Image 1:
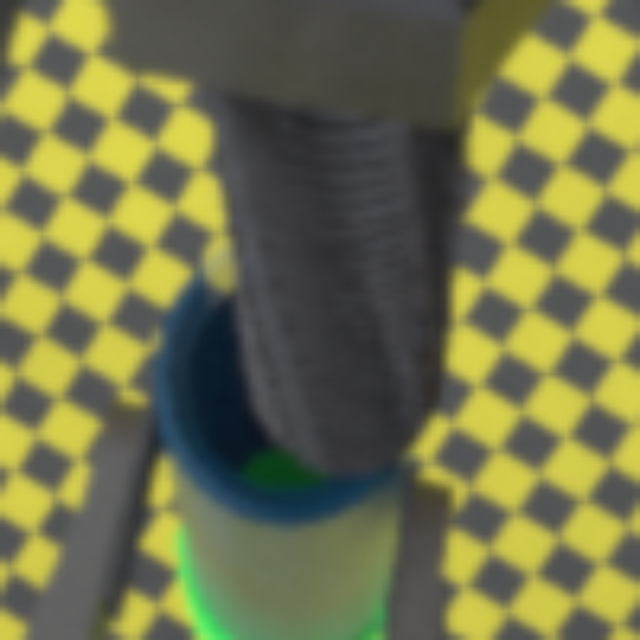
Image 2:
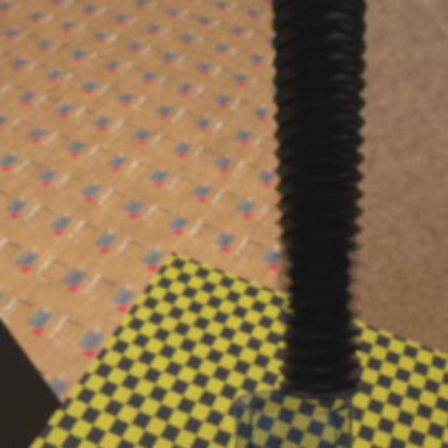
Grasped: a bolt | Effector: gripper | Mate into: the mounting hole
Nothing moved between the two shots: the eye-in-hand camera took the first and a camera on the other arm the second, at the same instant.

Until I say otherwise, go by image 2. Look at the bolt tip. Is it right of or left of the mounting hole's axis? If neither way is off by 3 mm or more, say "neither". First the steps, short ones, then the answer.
Tip at [319, 391], mounting hole at [293, 400]
Gap along the axis ≈ 2.0 mm
Pushed straight in, it lands at [319, 399]
Its miss has a component of 26.0 px right
Scale that way ≈ 4.29 px/mm
Offset = 26.0 / 4.29 = 6.1 mm
Answer: right

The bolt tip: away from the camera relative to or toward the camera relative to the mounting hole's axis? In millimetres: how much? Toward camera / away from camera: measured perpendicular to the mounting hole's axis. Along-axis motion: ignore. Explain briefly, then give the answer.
Image 2: tip at [319, 391], mounting hole at [293, 400]
Image 1: tip at [347, 369], mounting hole at [287, 370]
Let g be the gap along the axis, d the offset away from image 2's camera, and s the offset to the right in image 2
s ≈ 6.1 mm
In image 2 it looks 2.2 mm out along the axis: 0.97 g + 0.23 d - 0.01 s = 2.2
In image 1 it looks 0.0 mm out along the axis: 0.25 g + 0.93 d - 0.28 s = 0.0
Solving: g = 2.0 mm, d = 1.3 mm
Answer: away, 1.3 mm
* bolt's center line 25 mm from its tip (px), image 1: [345, 290]
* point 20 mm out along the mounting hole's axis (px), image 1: [285, 310]
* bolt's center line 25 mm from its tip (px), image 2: [319, 282]
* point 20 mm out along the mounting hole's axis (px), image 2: [294, 314]
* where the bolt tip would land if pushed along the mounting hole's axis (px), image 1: [347, 374]

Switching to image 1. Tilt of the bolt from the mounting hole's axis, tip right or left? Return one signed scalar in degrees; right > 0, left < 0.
1
